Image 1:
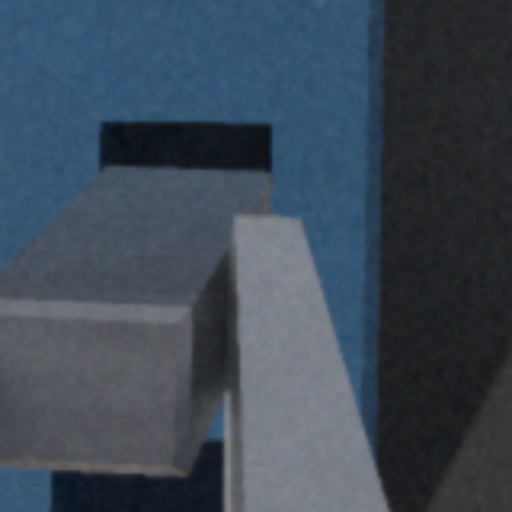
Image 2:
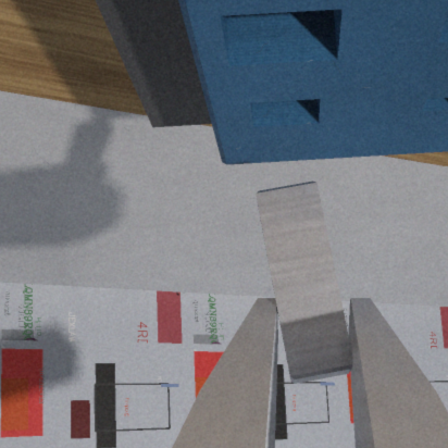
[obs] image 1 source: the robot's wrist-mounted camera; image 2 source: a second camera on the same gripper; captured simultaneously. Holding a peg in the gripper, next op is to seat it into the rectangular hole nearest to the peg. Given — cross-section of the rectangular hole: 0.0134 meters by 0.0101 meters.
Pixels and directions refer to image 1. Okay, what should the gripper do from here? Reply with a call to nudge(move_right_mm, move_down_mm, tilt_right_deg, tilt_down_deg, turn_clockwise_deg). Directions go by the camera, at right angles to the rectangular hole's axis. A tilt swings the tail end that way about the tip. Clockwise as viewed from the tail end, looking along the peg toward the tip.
nudge(-0.9, 0.5, 7, 0, 0)
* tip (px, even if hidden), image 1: (189, 230)
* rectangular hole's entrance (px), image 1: (184, 189)
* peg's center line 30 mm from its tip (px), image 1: (102, 354)
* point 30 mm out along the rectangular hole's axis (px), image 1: (166, 286)
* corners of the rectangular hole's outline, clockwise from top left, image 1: (100, 120), (273, 123), (269, 258), (95, 257)
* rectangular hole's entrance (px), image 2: (285, 113)
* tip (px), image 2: (286, 192)
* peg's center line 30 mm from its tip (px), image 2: (315, 342)
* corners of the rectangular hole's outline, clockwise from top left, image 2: (250, 102), (320, 98), (318, 123), (253, 127)
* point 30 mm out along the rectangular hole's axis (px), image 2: (295, 259)
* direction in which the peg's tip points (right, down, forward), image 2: [-0.19, -0.96, 0.18]
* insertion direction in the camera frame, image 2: [-0.06, -0.98, 0.18]
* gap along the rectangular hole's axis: 16 mm
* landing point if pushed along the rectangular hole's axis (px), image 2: (281, 114)
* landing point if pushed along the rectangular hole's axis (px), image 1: (196, 183)

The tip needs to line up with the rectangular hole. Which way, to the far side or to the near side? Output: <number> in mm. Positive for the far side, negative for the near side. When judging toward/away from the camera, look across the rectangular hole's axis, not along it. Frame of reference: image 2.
0
